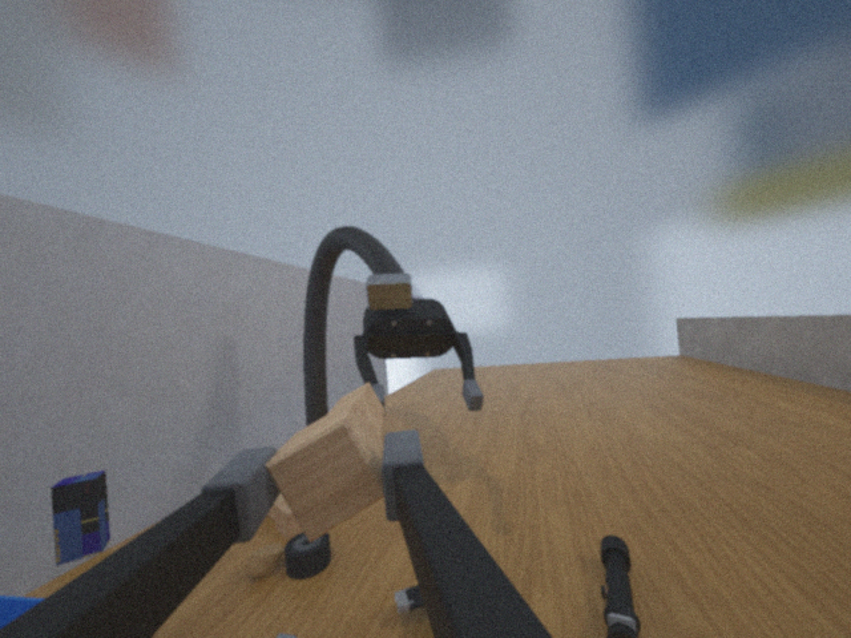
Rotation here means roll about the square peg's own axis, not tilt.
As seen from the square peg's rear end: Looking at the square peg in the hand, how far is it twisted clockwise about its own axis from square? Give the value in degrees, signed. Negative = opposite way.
-24
